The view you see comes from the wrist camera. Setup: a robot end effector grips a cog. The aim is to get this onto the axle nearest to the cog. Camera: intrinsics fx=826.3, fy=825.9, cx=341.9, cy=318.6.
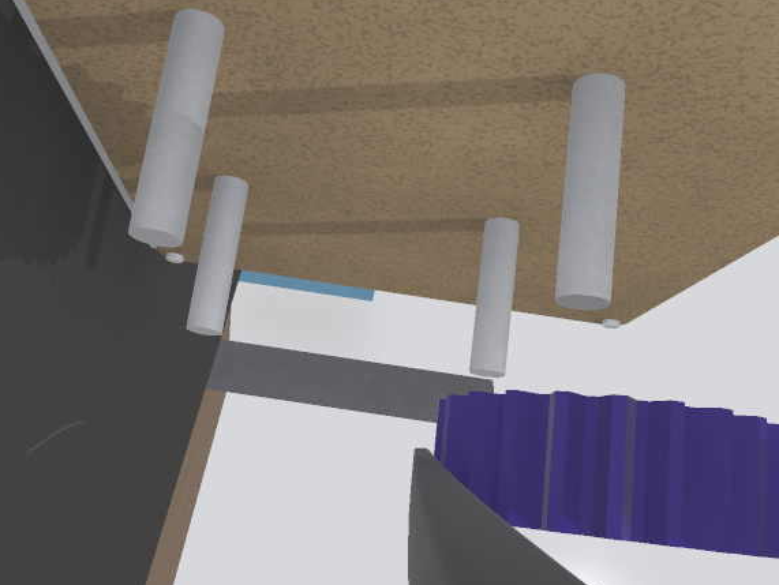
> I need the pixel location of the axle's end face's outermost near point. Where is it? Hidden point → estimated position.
(582, 294)
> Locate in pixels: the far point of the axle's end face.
(582, 310)
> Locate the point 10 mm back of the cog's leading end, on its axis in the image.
(597, 481)
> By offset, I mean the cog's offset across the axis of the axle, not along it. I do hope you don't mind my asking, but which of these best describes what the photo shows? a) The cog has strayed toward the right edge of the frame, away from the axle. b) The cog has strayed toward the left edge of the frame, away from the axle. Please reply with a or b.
a
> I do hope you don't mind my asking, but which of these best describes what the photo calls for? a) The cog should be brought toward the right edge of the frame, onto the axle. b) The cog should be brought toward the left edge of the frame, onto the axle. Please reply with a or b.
b
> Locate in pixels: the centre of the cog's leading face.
(600, 417)
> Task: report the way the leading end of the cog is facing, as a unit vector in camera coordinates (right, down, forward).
[0.12, -0.97, 0.21]
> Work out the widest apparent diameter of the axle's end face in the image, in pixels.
56
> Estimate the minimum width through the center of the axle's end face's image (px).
15
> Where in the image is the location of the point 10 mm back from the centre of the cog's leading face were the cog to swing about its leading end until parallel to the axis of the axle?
(596, 480)
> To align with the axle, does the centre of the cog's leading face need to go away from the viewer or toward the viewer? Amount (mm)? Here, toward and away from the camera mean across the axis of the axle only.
1.6 mm away
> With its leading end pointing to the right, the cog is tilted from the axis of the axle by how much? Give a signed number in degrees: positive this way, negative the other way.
-0.9
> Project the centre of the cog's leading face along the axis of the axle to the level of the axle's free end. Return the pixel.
(608, 301)
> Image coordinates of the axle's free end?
(582, 302)
